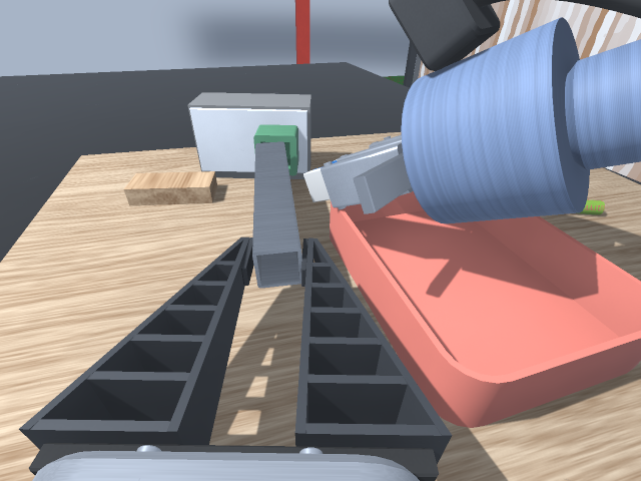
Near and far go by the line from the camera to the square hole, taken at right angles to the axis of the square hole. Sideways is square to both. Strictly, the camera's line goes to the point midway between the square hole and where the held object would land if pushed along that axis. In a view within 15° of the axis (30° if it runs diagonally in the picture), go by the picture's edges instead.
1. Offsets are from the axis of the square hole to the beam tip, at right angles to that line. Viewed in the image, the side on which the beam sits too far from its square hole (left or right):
Left
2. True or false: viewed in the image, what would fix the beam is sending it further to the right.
True
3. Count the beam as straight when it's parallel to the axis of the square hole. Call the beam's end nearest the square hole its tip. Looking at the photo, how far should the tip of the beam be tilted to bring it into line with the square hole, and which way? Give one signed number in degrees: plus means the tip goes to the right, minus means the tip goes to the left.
8°
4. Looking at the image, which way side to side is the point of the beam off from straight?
Left
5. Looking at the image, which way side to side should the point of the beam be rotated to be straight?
Right
